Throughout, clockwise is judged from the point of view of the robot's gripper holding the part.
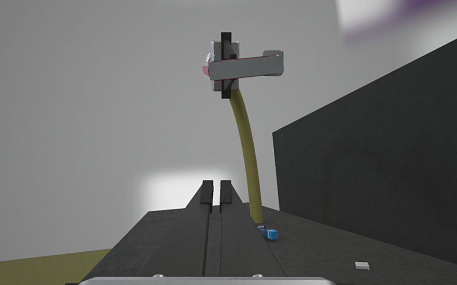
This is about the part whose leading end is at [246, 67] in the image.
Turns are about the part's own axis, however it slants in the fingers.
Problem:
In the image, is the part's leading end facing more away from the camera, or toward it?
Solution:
Toward
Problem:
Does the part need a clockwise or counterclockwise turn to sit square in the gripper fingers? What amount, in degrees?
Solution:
Counterclockwise, 5.4°
